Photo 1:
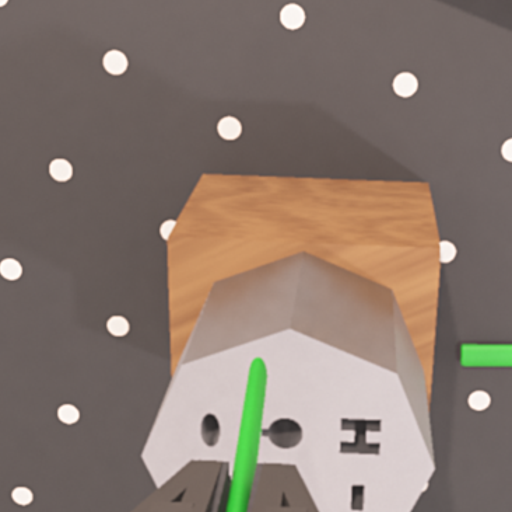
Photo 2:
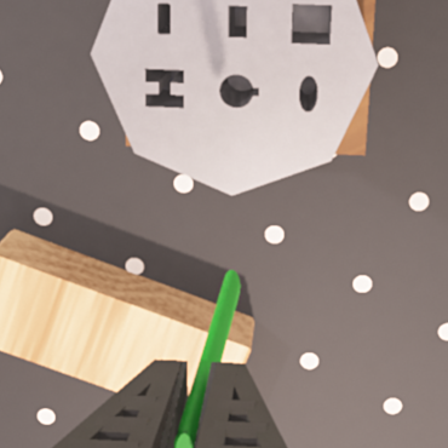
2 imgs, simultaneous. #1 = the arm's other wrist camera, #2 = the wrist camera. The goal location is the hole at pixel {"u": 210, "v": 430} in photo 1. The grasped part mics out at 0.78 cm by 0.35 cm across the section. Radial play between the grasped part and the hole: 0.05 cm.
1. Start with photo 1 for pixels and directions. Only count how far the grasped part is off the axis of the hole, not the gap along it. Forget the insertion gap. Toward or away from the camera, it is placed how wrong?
Too much toward the camera

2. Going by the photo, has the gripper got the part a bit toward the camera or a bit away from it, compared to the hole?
A bit toward the camera, 36.3 mm.

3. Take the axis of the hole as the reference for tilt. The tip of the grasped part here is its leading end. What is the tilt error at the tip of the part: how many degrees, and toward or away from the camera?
2° away from the camera

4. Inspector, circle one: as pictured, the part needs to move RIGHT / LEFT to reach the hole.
Left

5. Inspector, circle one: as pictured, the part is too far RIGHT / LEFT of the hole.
Right

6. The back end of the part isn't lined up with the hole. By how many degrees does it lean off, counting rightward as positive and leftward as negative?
+2°
